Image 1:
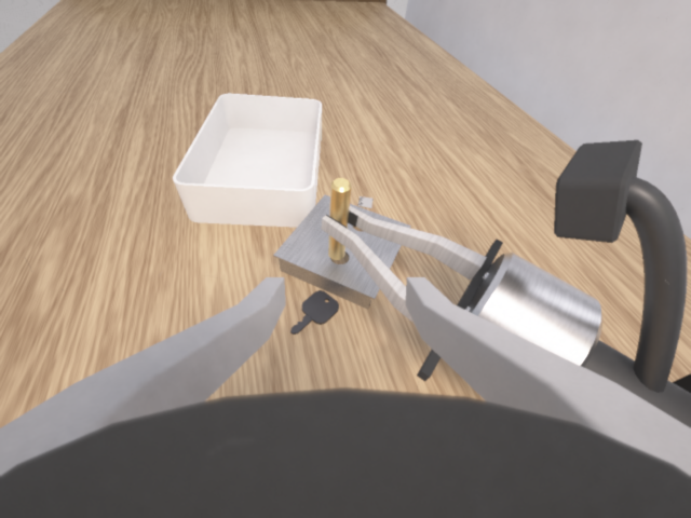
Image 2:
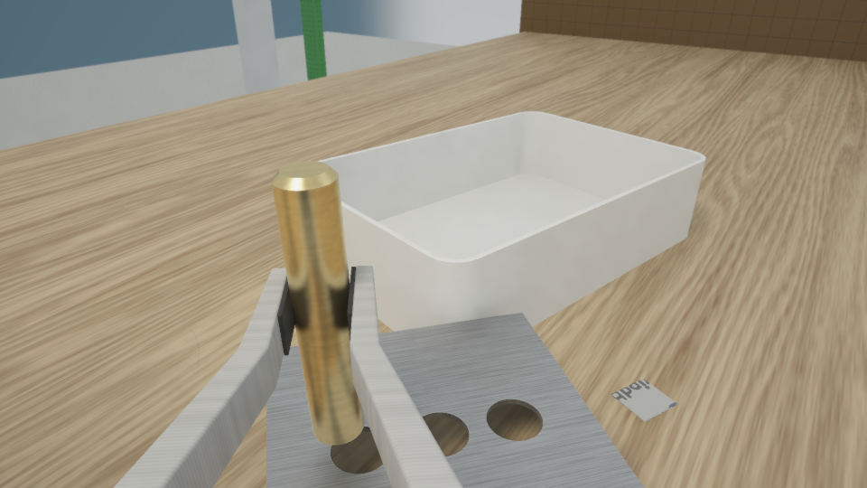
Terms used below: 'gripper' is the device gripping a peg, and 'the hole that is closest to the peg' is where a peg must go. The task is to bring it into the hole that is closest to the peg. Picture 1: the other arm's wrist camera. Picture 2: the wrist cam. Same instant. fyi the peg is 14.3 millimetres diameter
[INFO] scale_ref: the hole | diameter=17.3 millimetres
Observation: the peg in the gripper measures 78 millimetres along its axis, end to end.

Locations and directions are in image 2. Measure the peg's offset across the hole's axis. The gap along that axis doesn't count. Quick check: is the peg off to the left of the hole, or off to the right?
It's off to the left.

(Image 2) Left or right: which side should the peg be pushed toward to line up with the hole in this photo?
right
